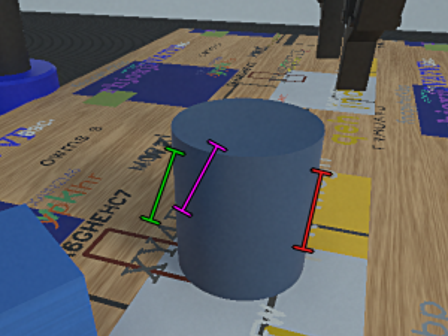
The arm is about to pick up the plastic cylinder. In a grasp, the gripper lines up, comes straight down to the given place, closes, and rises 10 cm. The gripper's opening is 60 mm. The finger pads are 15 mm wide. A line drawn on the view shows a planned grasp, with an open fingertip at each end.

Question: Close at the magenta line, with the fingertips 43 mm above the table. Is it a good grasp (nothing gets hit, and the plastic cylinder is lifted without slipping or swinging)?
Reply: Yes.
